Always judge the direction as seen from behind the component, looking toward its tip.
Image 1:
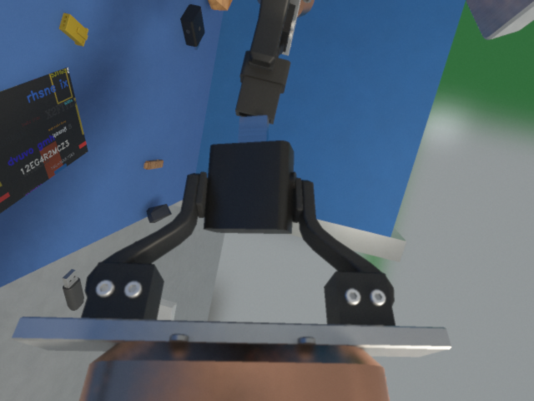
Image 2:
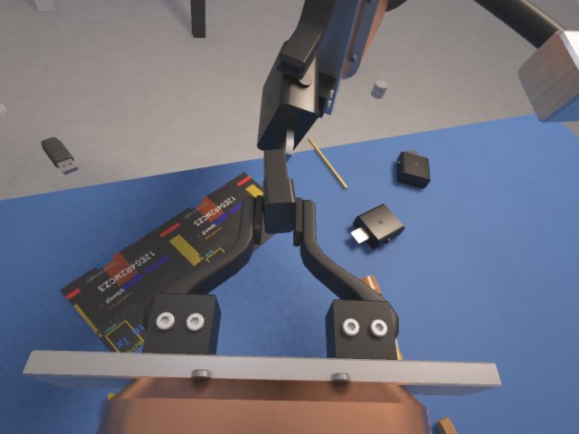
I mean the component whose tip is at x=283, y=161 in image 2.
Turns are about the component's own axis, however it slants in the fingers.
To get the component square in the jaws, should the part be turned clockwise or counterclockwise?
Clockwise
